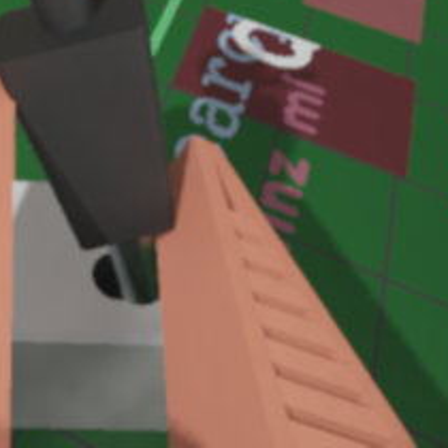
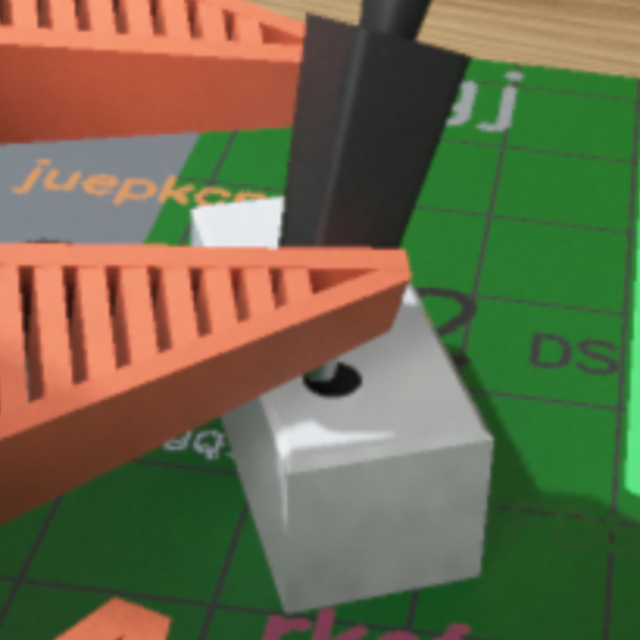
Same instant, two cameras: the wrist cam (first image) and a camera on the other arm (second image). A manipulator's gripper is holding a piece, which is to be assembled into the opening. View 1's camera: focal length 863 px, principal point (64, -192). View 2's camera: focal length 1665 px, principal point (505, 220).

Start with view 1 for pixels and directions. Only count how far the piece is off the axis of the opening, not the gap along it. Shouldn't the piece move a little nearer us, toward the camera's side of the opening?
No

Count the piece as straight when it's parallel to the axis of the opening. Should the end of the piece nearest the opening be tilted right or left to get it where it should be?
left

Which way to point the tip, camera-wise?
Away from the camera.
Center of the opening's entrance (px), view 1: (116, 275)
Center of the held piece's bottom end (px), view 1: (146, 286)
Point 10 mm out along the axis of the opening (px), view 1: (126, 228)
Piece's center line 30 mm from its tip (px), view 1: (85, 79)
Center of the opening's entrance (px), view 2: (332, 379)
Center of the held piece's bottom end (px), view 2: (304, 370)
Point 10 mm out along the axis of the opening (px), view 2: (335, 308)
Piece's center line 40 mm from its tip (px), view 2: (391, 17)
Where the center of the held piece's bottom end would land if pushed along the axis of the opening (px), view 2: (304, 400)
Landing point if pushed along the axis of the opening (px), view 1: (141, 306)

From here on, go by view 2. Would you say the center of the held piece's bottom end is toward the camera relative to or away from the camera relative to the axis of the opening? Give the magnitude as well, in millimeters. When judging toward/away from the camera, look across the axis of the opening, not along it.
Toward, 3.9 mm

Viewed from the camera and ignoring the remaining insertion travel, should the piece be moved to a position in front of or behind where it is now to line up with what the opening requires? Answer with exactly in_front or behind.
behind
